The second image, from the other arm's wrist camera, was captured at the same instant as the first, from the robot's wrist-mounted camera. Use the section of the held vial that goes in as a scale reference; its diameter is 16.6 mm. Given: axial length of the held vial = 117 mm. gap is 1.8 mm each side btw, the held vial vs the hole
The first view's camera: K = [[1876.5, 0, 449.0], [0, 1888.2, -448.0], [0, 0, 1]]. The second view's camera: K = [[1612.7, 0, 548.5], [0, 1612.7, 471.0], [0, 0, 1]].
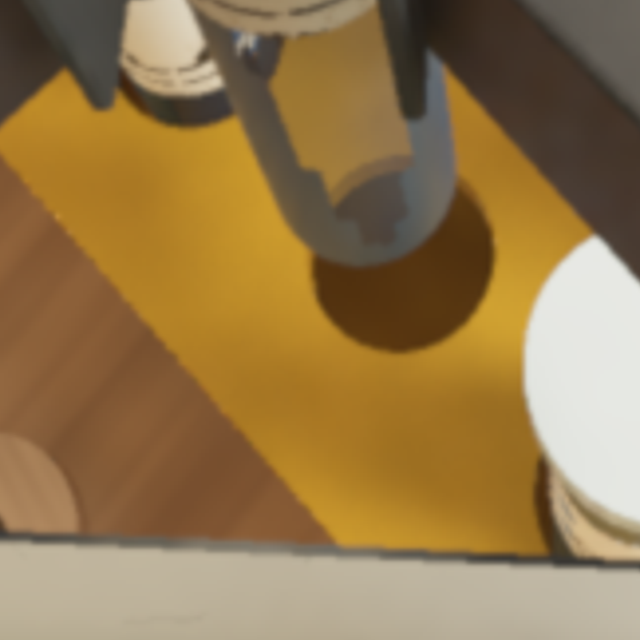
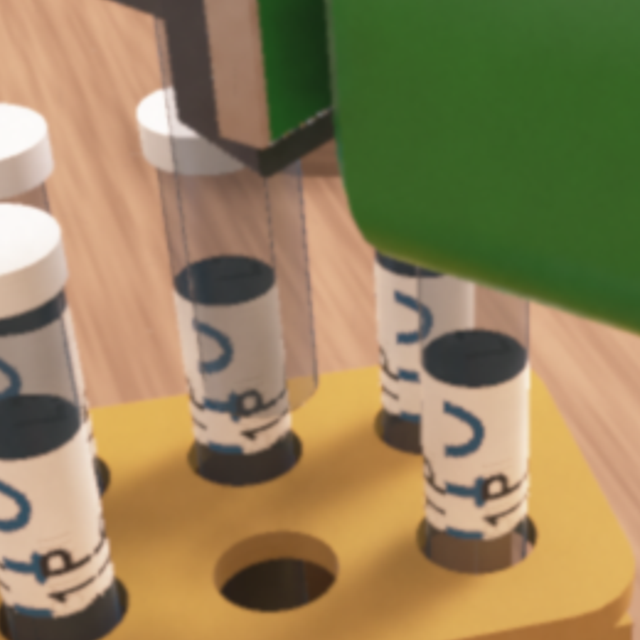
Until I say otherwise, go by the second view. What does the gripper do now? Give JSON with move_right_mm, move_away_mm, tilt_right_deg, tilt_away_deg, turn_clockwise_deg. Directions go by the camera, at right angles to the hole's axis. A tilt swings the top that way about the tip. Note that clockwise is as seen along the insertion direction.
{"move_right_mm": -0.9, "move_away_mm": 1.6, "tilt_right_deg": 0, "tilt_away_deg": 0, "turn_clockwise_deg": 0}
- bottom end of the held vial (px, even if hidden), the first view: [364, 171]
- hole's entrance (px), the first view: [400, 251]
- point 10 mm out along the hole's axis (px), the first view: [393, 227]
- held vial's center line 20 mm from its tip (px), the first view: [344, 101]
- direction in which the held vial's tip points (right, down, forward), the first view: [0.04, 0.56, 0.83]
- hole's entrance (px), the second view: [276, 570]
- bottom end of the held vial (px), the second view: [262, 389]
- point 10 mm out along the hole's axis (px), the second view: [271, 522]
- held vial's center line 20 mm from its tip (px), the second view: [249, 270]
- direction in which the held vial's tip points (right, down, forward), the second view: [-0.01, 0.80, 0.60]
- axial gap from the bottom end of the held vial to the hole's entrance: 36 mm
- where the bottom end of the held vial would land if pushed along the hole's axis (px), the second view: [282, 576]
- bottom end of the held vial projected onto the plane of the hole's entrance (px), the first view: [394, 268]
